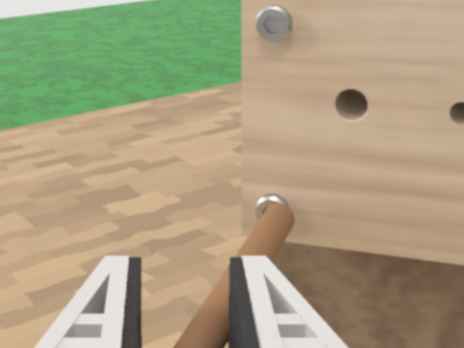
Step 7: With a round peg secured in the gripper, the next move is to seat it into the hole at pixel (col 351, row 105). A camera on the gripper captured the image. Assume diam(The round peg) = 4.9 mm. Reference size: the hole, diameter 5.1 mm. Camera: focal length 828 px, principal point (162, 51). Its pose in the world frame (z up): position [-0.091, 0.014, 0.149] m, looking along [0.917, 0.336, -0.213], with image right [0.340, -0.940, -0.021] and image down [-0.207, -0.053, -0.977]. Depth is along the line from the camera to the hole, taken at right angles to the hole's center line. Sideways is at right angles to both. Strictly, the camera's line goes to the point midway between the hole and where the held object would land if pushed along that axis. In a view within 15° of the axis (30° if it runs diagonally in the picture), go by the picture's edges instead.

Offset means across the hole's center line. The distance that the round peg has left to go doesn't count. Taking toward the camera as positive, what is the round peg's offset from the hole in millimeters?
-20.0 mm

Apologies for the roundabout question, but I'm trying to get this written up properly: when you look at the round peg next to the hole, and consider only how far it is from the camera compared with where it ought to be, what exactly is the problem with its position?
It's too far from the camera

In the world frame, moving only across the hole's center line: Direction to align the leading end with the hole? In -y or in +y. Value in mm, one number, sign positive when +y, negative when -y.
-9.8

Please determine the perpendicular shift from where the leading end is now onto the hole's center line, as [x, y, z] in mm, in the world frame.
[0.0, -9.8, 17.5]

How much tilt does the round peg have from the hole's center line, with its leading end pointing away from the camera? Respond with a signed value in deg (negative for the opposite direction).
1.0

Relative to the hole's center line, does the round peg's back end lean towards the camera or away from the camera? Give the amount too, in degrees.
towards, 1.0 degrees

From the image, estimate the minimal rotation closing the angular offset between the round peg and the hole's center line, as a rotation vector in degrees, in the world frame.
[0, -2, 1]

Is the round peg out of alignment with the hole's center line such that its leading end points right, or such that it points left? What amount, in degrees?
right, 1.5 degrees

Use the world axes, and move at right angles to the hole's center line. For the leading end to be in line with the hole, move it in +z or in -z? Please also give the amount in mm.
+z, 17.5 mm

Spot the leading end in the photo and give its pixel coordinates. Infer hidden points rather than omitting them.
(280, 216)

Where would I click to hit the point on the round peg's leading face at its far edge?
(276, 224)

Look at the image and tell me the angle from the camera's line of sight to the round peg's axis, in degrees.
25.2 degrees

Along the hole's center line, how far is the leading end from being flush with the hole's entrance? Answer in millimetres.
6.3 mm

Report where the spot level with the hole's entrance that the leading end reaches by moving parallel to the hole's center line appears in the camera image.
(288, 201)
